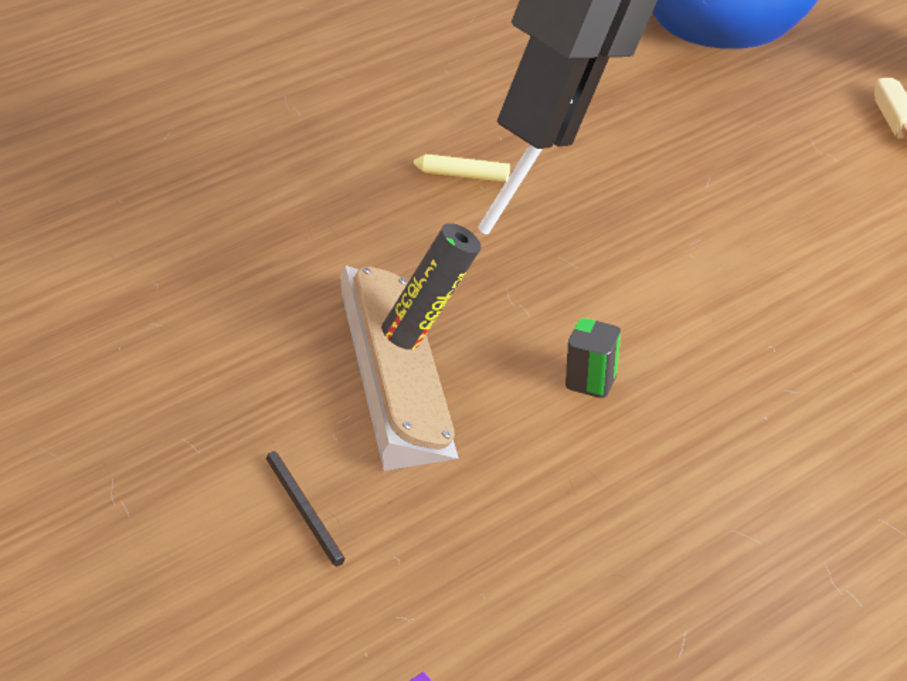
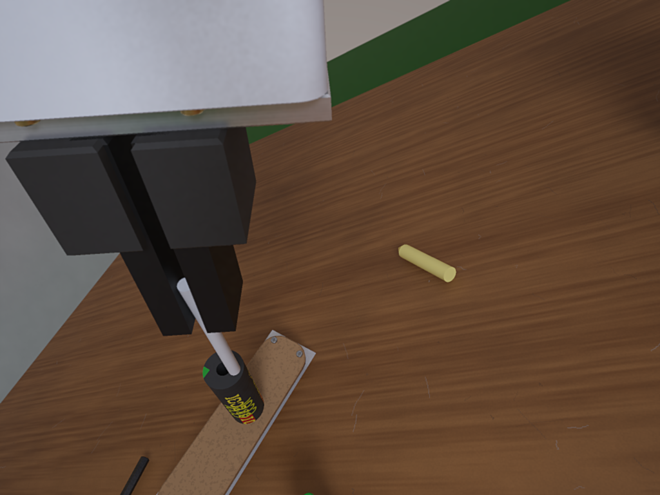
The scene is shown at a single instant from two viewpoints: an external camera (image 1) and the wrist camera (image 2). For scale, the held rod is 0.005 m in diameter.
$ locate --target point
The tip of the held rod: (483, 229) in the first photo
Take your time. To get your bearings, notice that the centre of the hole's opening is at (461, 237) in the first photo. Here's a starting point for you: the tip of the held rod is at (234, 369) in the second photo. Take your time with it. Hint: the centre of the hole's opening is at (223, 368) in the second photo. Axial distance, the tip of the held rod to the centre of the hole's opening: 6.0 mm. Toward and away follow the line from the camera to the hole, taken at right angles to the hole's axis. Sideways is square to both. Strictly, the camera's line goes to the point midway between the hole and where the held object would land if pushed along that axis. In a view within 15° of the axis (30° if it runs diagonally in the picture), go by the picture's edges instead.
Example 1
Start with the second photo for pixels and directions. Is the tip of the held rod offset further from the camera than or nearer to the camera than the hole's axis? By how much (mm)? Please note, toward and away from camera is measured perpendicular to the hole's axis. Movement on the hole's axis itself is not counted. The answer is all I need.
6.2 mm nearer
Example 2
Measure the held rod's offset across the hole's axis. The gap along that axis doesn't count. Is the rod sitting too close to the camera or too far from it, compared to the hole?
Too close
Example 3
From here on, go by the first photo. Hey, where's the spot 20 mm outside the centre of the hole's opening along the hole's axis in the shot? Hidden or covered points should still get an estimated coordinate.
(485, 200)
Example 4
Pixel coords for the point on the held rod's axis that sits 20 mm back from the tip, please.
(507, 191)
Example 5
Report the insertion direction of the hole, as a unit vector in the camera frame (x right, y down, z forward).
[-0.47, 0.71, 0.52]
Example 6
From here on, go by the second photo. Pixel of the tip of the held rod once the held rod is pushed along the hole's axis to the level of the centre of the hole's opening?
(237, 374)
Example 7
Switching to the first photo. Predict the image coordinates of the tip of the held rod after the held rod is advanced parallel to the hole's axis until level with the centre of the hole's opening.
(476, 241)
